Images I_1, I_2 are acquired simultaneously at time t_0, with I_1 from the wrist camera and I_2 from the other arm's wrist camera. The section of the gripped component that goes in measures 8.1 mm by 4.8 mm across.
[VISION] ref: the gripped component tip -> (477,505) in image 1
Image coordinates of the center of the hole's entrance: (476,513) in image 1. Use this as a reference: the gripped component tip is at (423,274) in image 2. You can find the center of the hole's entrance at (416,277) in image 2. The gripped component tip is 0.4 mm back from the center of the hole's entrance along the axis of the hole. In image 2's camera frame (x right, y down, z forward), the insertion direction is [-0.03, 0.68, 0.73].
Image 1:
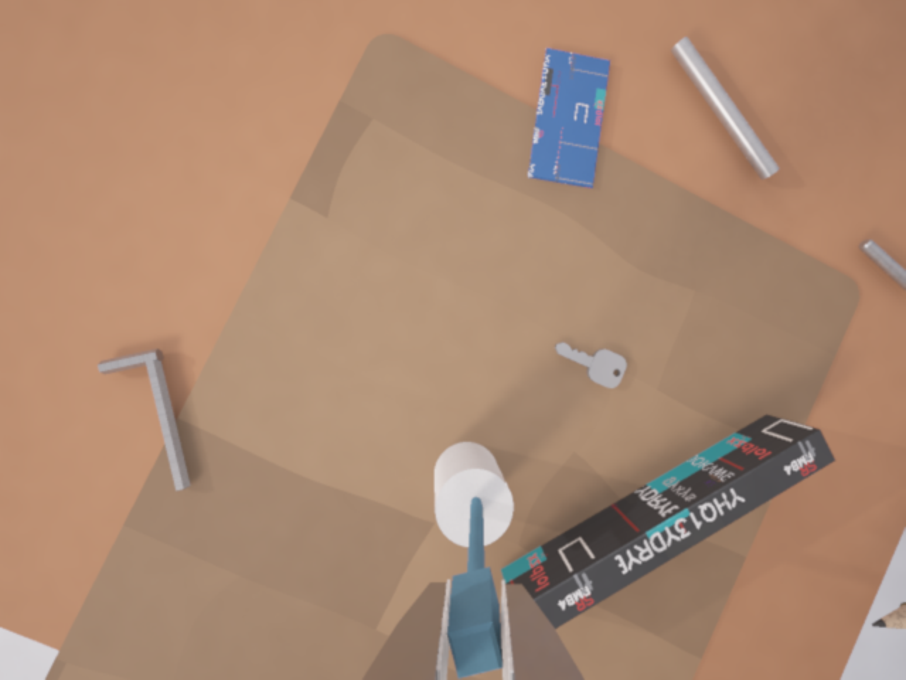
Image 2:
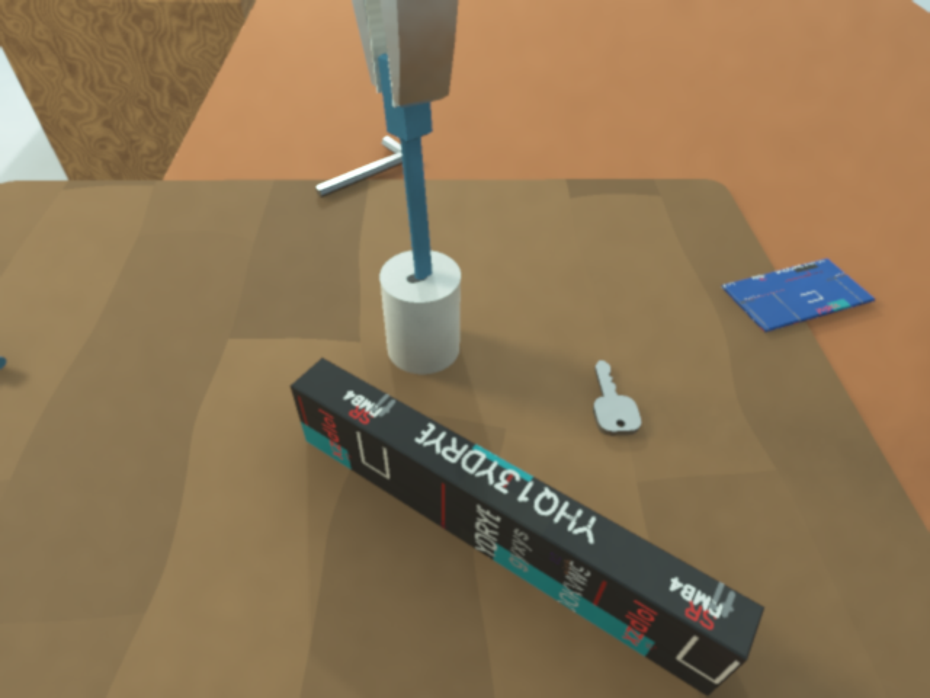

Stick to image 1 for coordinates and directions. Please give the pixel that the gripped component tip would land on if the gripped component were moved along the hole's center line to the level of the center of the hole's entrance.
(476,505)
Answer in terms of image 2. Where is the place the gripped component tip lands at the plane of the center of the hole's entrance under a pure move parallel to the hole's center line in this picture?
(423,275)
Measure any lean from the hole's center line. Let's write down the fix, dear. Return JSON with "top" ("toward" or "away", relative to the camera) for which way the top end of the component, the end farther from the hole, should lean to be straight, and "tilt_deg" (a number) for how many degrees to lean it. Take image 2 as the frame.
{"top": "toward", "tilt_deg": 5.6}
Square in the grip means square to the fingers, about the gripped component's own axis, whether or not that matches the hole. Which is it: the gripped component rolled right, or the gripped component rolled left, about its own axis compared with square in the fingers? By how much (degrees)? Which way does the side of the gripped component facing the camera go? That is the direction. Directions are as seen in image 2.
right, 15.1°
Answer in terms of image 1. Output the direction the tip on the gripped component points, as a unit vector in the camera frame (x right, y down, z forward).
[0.02, 0.00, 1.00]
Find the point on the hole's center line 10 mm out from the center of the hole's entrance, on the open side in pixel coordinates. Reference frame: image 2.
(415,258)
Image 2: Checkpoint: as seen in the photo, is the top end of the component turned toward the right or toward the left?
left
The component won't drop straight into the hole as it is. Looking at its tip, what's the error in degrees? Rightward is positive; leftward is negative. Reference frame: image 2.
+2.8°
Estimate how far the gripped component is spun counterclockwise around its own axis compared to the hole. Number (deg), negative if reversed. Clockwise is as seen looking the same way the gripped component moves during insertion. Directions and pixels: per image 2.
16.0
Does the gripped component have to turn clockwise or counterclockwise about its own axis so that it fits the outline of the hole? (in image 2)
clockwise
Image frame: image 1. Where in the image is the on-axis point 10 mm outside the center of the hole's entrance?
(479,523)
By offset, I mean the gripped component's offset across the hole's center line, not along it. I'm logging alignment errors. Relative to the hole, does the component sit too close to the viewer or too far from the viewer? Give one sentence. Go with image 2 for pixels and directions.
It sits too far from the viewer.
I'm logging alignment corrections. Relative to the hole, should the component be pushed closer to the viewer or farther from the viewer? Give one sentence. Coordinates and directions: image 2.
It should be pushed closer to the viewer.
